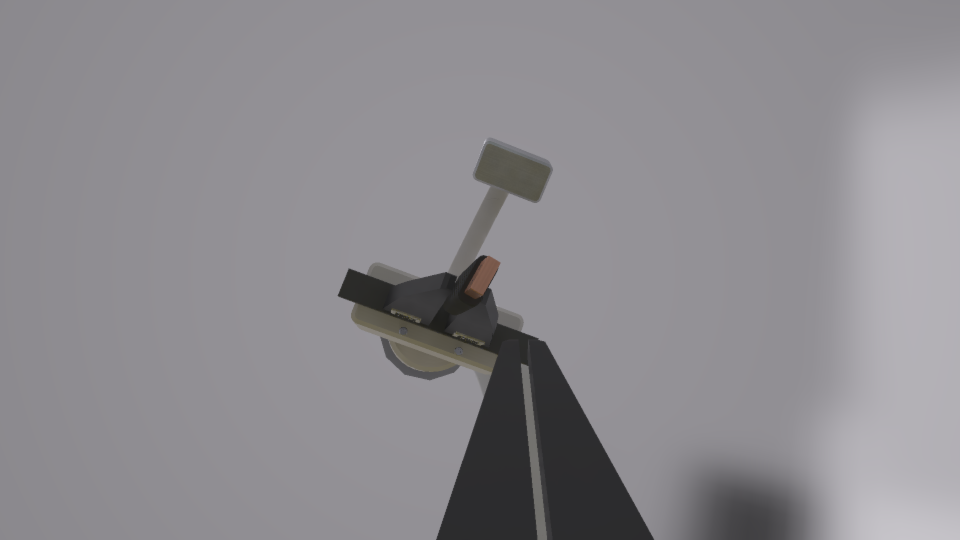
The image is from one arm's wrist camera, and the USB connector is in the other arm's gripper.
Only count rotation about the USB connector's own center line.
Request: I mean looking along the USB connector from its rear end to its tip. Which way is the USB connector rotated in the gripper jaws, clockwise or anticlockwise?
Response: Anticlockwise

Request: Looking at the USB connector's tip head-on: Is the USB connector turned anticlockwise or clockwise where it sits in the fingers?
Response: Clockwise
